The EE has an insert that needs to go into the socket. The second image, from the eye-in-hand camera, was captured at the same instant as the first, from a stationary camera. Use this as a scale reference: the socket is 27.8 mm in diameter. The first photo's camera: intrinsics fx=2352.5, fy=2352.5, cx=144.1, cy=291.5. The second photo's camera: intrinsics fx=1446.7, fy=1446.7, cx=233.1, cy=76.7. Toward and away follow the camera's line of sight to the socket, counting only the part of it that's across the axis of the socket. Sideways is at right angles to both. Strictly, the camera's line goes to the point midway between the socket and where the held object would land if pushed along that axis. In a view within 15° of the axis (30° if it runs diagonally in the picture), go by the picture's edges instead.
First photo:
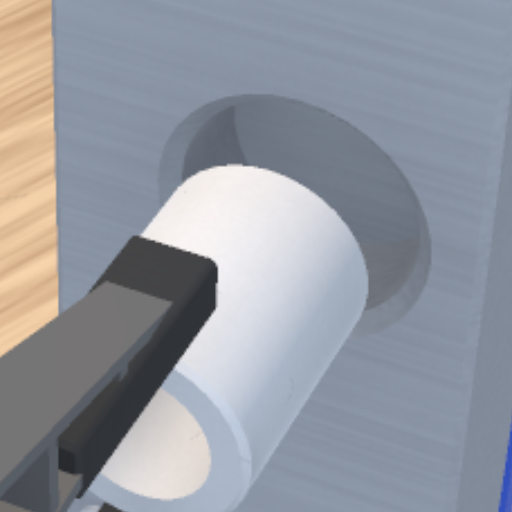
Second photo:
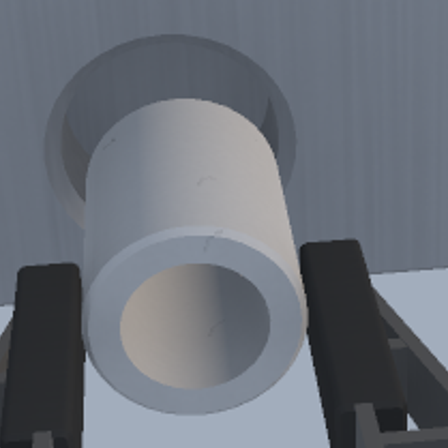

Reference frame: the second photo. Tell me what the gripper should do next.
It's lined up and straight, so slide it straight in.
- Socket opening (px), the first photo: (291, 220)
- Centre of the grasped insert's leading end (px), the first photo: (264, 259)
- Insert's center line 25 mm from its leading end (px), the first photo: (159, 406)
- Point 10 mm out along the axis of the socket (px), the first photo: (253, 274)
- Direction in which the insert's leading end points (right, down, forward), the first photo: [0.44, -0.58, 0.69]
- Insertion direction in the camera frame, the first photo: [0.44, -0.58, 0.68]
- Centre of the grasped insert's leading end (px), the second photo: (182, 185)
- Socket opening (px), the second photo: (170, 150)
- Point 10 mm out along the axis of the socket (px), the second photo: (173, 189)
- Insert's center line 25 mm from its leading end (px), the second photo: (193, 301)
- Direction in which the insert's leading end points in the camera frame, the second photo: [-0.08, -0.42, 0.90]
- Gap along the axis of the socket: 8.4 mm
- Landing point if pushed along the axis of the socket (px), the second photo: (179, 153)
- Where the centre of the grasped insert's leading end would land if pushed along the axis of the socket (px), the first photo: (295, 214)
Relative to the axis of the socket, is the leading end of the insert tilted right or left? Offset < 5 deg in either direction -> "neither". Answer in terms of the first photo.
neither
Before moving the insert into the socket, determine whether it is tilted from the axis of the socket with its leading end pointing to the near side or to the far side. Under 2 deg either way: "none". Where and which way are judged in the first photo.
none
